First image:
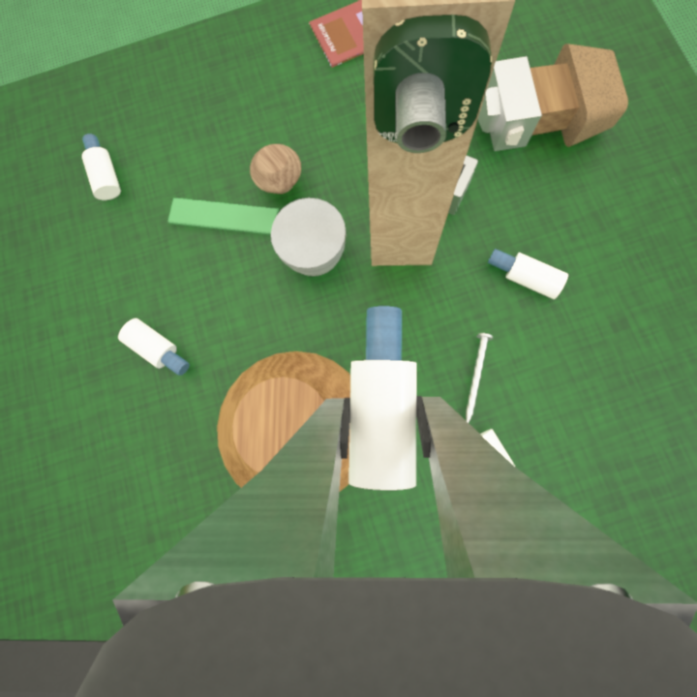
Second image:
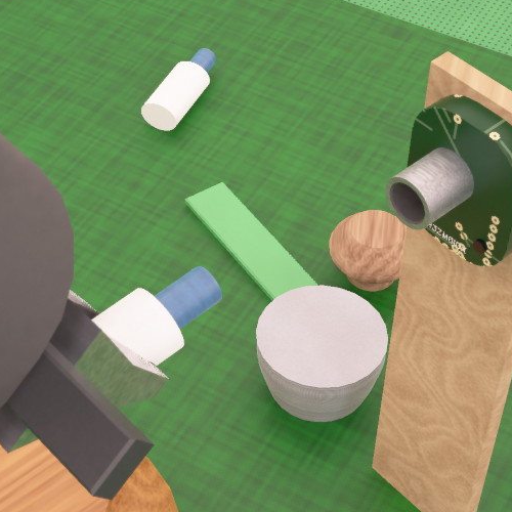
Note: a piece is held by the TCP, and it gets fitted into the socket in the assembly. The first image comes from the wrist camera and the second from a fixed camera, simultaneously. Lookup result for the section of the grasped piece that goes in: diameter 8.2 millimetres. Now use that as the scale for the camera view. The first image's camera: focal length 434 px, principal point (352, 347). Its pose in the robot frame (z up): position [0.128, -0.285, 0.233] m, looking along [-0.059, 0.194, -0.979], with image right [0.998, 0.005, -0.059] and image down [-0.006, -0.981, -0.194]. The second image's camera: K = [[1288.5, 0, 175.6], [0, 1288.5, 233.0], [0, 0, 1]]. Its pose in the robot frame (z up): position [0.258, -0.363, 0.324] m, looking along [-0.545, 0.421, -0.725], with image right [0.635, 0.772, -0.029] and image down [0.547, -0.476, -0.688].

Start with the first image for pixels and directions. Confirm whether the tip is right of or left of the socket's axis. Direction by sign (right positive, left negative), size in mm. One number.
-10
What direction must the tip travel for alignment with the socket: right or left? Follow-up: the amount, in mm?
right, 10 mm
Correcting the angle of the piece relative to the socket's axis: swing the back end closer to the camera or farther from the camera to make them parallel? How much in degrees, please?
closer, 5°
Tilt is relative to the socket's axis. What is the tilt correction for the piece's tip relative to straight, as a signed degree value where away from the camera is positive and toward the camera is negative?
+5°
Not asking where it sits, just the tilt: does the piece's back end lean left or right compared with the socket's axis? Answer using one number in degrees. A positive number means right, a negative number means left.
-1
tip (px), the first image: (384, 309)
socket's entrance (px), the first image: (421, 138)
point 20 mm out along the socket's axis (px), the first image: (423, 210)
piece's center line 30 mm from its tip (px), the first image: (382, 440)
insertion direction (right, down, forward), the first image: [0.01, -0.98, 0.19]
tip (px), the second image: (209, 283)
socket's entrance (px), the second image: (407, 203)
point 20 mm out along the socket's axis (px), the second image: (337, 250)
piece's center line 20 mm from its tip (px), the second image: (128, 339)
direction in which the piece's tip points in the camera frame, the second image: [0.78, -0.52, 0.34]
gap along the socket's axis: 45 mm
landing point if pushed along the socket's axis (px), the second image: (373, 176)
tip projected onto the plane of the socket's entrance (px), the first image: (382, 137)
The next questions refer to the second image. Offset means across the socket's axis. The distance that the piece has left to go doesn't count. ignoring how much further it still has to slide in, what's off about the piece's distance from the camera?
it's too far
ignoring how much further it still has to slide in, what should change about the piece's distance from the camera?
make it closer
